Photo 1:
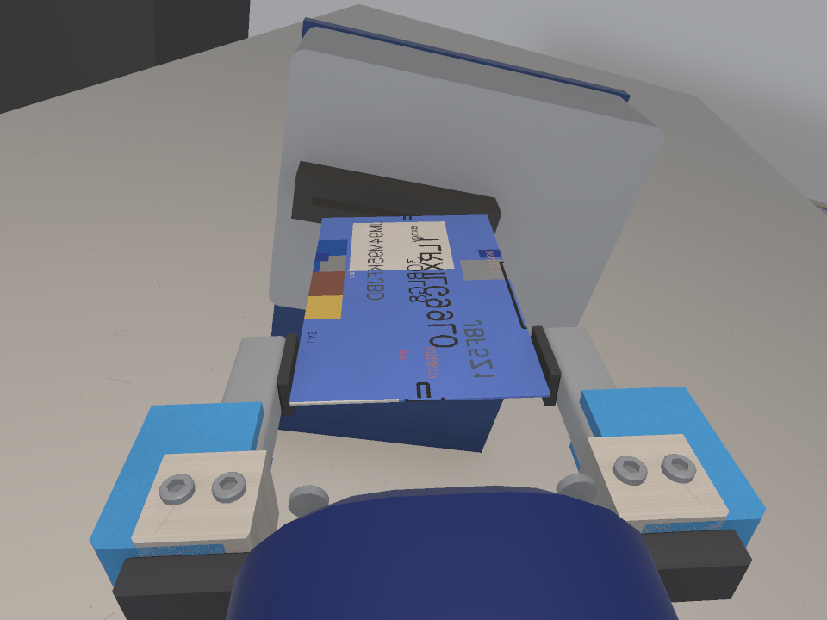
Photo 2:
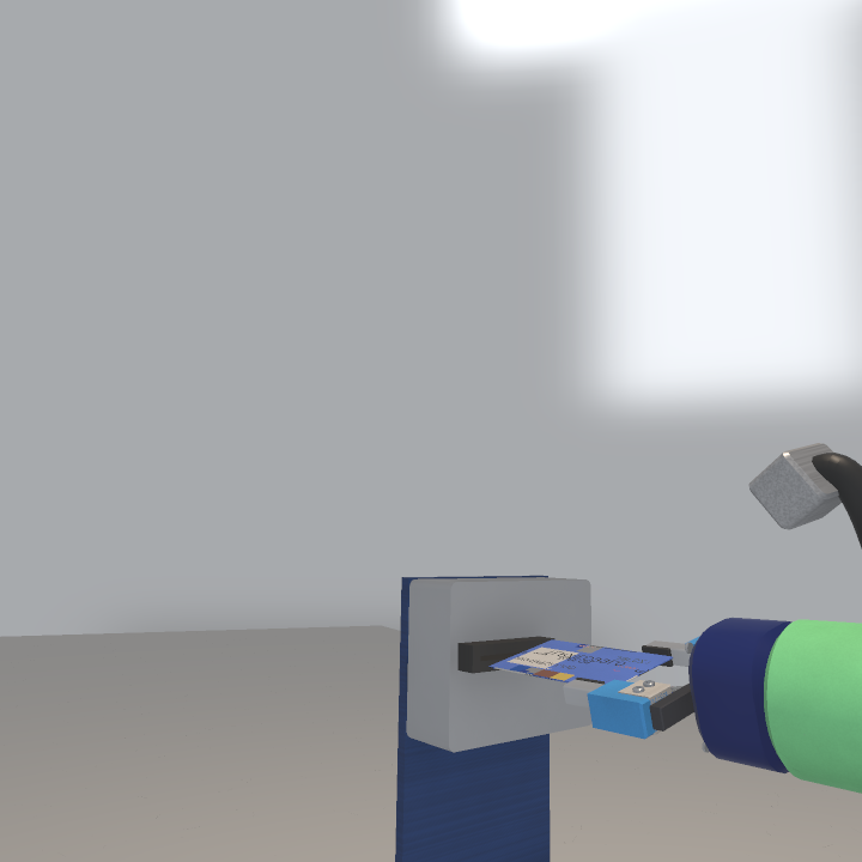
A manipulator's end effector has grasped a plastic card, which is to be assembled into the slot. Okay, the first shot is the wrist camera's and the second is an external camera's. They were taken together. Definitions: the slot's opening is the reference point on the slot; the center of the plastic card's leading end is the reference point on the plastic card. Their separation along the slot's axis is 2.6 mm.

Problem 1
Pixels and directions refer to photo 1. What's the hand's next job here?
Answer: Twist the plastic card 12° clockwise, as seen from its rear end. Shift the plastic card 2.6 mm left. Then push it straight in.
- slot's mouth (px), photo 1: (397,216)
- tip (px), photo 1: (405,217)
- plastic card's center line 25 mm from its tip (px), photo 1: (408,254)
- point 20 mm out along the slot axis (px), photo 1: (398,244)
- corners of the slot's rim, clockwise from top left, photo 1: (313,196), (478,226), (476,234), (312,204)
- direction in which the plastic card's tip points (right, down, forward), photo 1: [-0.05, -0.57, 0.82]
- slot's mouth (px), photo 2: (515,655)
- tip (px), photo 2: (521,653)
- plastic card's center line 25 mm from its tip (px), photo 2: (553,658)
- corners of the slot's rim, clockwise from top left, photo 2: (480,656), (548,649), (548,654), (480,661)
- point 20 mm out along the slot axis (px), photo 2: (540,659)
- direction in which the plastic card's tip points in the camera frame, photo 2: [-0.62, 0.11, 0.78]
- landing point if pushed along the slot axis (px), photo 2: (518,652)
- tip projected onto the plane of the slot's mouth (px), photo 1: (404,213)
